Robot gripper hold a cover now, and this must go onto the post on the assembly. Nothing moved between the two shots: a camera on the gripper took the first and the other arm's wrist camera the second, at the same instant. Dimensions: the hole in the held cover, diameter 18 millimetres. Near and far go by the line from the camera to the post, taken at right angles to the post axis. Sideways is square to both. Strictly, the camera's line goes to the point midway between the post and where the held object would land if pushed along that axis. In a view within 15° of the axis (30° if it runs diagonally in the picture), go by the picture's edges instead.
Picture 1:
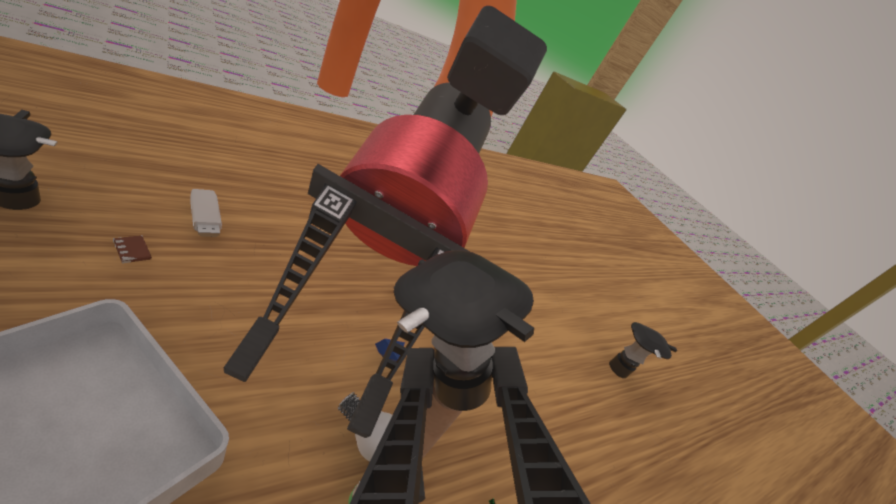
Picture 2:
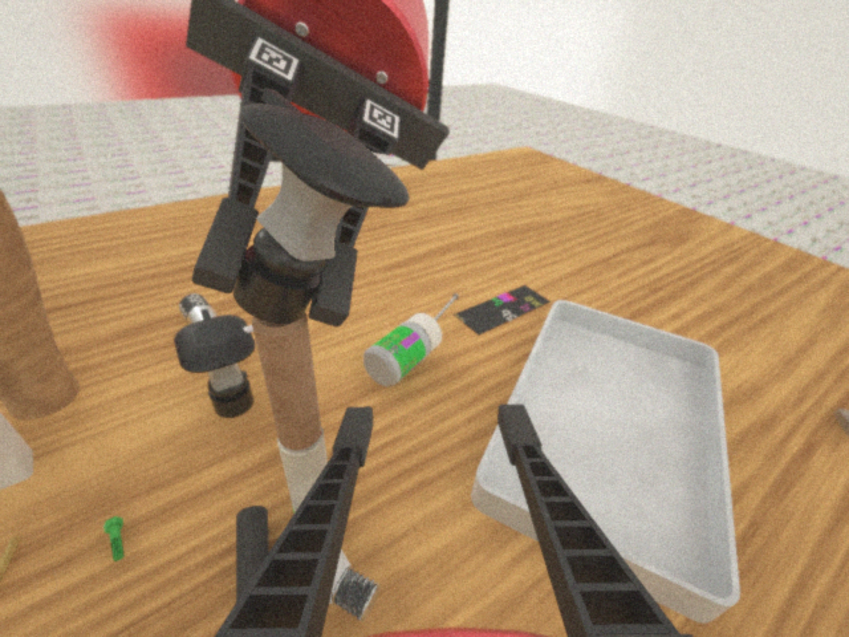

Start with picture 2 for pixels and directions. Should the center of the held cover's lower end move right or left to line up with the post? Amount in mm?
2 mm right
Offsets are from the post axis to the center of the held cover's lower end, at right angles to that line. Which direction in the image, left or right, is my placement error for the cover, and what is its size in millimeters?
Left, 2 mm
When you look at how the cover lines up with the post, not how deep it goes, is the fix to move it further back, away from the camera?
No
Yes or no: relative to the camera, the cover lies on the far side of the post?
Yes
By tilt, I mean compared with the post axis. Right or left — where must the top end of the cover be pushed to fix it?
It must be pushed to the left.
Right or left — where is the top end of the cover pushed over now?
It is pushed over to the right.
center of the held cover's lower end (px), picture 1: [462, 386]
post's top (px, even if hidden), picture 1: [452, 388]
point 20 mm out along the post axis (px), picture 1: [475, 359]
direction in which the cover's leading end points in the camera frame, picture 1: [0.02, 0.79, 0.61]
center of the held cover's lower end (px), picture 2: [270, 299]
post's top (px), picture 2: [278, 314]
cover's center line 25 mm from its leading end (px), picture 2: [298, 232]
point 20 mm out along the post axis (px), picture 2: [268, 258]
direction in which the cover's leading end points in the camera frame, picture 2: [-0.49, 0.72, 0.49]
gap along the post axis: 5 mm
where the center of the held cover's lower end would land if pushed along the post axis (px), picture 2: [272, 312]
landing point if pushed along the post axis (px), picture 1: [457, 392]
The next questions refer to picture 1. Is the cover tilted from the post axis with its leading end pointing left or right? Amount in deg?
22 degrees right
